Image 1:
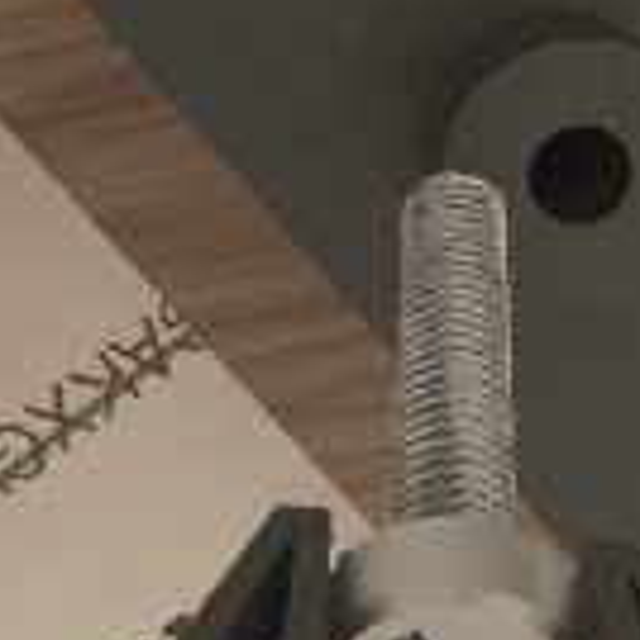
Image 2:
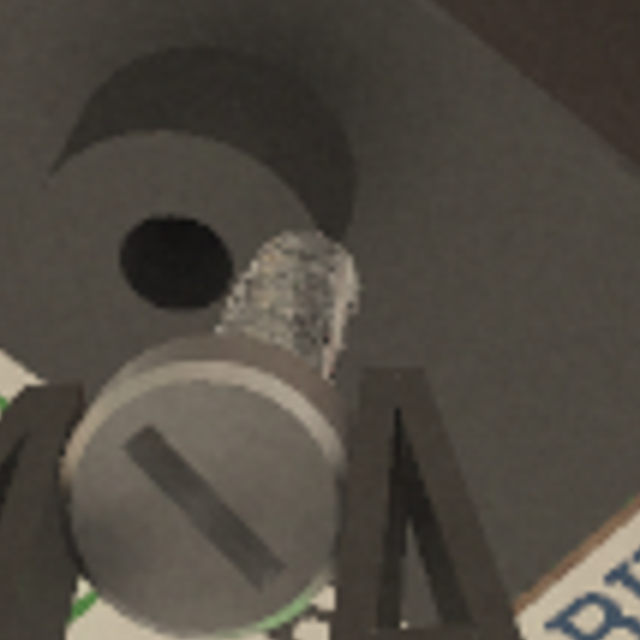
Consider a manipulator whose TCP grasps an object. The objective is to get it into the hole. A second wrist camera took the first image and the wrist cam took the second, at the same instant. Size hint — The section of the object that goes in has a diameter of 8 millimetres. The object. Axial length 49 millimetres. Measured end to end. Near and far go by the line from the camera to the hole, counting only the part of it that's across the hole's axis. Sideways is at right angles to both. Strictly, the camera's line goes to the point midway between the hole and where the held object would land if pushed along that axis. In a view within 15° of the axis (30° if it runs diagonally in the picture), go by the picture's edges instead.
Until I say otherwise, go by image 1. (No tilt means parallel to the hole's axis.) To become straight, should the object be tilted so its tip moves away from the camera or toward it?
It should be tilted so its tip moves away from the camera.
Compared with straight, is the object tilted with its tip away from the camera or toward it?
It's tilted with its tip toward the camera.
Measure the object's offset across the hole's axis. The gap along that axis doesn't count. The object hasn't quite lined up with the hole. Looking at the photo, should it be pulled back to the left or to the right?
It should be pulled back to the right.
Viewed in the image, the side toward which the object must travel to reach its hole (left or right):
Right
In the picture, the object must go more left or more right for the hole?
More right
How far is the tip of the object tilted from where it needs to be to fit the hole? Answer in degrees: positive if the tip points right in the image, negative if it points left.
+15°
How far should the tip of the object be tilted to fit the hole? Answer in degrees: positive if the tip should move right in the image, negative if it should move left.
-15°
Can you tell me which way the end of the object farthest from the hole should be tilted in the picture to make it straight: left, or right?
Right
